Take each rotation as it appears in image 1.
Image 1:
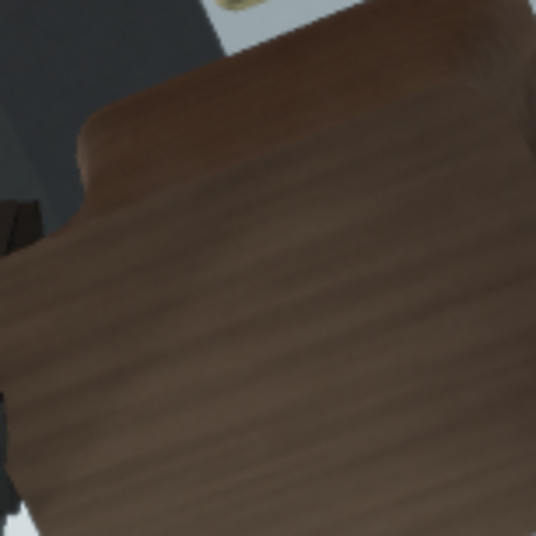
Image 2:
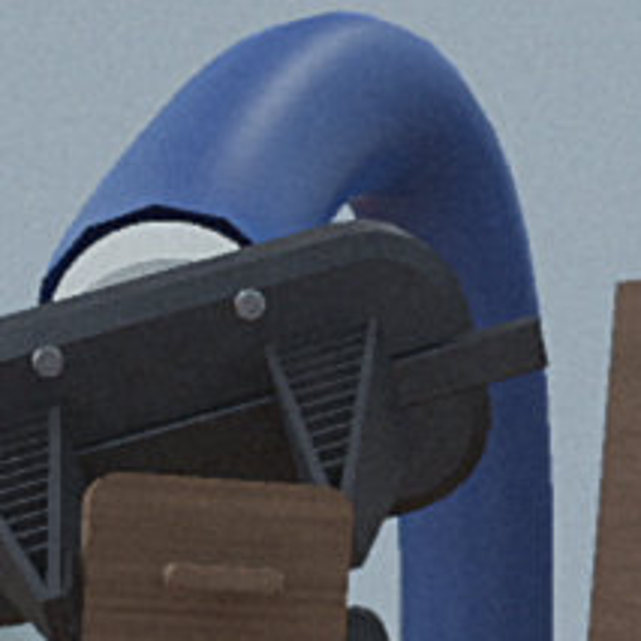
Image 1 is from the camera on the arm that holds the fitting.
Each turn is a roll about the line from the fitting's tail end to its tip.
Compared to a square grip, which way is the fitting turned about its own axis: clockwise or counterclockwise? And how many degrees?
Counterclockwise, 20 degrees
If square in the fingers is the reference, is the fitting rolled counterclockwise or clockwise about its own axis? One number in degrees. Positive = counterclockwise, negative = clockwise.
20
